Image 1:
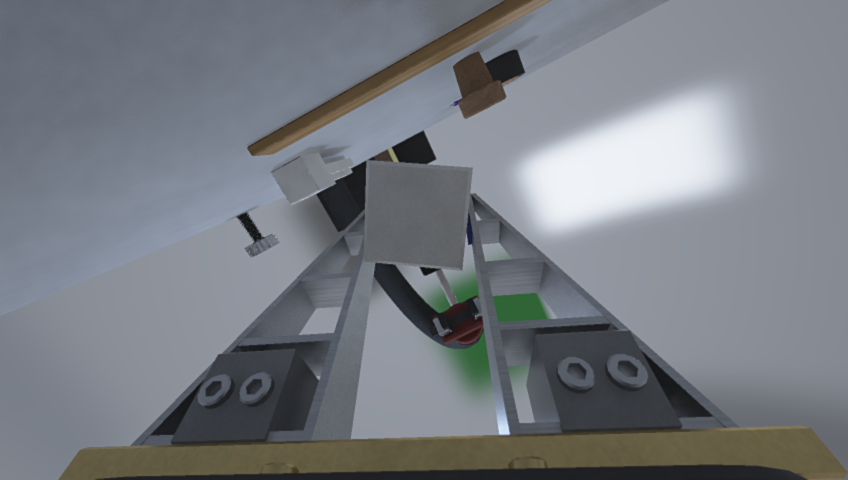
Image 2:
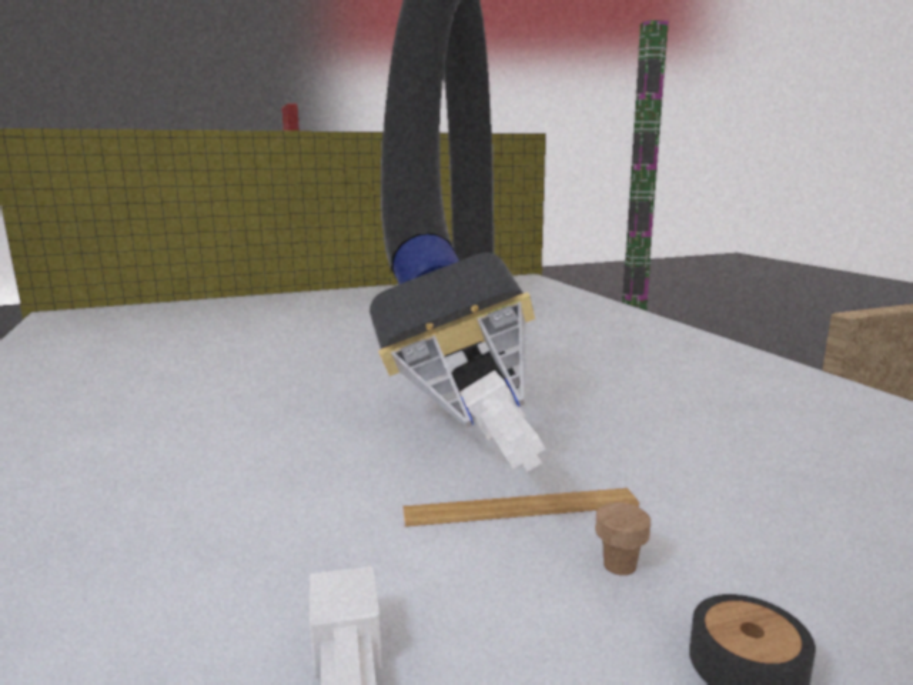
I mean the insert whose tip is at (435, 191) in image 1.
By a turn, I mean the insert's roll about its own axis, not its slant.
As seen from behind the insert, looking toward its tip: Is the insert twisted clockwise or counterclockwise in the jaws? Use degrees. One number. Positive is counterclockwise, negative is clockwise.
-10

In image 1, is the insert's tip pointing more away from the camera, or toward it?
Away

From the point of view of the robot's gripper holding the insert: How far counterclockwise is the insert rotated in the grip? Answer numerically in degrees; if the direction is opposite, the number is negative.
-10
